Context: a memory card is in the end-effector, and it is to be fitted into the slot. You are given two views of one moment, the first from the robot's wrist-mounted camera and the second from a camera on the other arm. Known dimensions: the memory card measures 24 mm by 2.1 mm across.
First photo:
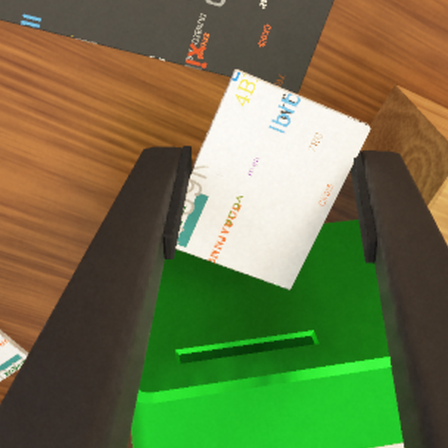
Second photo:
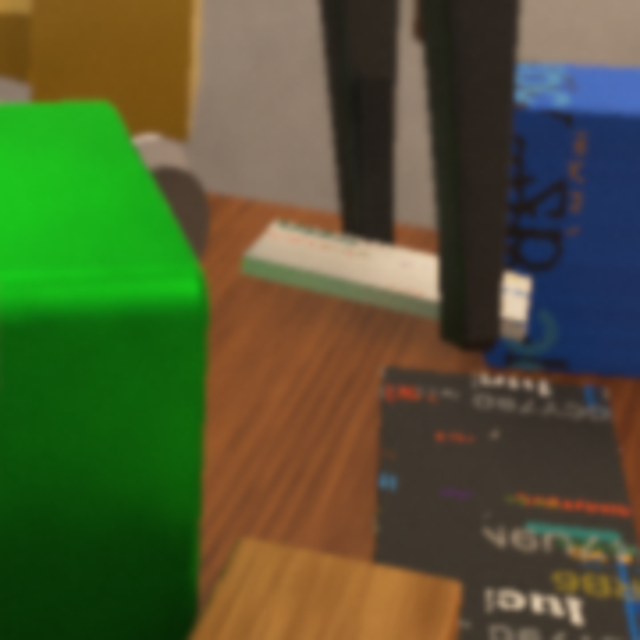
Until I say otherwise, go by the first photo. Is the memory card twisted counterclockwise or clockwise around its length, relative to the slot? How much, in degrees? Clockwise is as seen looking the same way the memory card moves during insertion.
Clockwise, 10 degrees
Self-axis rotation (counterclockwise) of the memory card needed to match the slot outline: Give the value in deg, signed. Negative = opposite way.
10
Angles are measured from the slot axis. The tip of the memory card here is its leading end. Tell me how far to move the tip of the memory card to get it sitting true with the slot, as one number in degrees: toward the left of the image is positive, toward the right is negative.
-24°
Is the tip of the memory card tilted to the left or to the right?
The tip is tilted to the left.
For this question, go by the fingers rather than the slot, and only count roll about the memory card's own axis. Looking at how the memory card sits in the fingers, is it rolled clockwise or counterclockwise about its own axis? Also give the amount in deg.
Counterclockwise, 6 degrees
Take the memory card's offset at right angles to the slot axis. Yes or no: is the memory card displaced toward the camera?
No
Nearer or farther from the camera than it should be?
farther
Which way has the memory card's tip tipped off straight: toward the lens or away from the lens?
Toward the lens, by 11°.
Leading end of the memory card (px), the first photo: [226, 264]
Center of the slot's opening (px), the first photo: [247, 346]
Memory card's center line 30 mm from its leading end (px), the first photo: [298, 109]
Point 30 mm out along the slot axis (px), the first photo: [247, 204]
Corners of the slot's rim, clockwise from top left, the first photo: [178, 351], [311, 333], [315, 341], [180, 361]
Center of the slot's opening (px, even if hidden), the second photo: [141, 221]
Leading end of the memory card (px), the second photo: [258, 244]
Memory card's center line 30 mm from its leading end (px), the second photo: [509, 303]
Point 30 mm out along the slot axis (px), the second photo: [386, 212]
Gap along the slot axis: 15.1 mm
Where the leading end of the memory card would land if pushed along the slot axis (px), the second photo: [136, 249]
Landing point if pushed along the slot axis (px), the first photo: [227, 331]
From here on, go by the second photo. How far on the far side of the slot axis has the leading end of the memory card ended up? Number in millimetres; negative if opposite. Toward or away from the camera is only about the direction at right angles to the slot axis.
4.4
